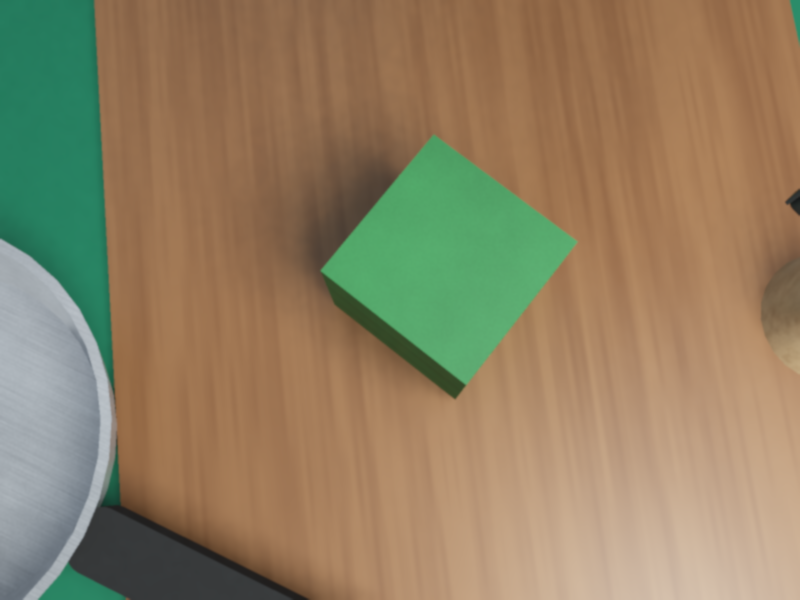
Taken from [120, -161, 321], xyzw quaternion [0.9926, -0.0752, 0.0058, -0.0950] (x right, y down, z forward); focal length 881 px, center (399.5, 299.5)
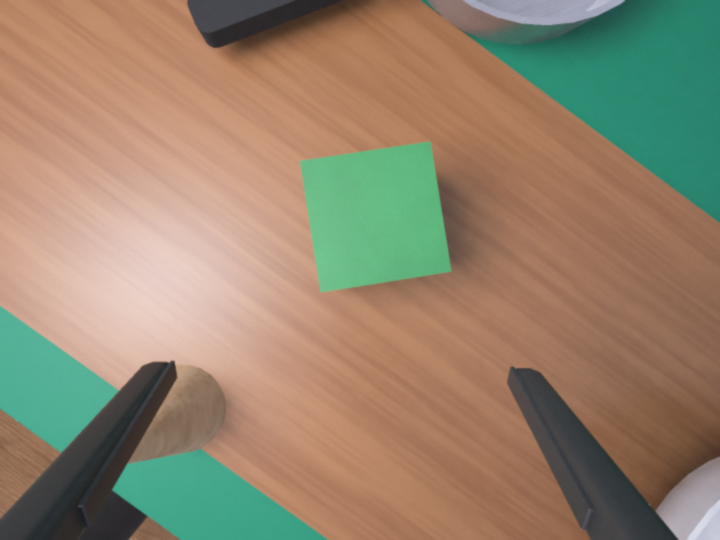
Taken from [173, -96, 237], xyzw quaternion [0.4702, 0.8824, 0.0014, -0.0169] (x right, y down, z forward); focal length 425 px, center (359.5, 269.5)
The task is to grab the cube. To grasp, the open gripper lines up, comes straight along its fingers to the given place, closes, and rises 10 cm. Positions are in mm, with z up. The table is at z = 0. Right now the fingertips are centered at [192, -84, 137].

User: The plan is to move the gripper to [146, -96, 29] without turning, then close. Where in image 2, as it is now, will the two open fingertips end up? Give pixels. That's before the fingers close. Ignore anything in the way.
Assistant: [296, 227] and [455, 231]

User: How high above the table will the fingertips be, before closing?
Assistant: 29 mm

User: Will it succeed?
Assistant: Yes.
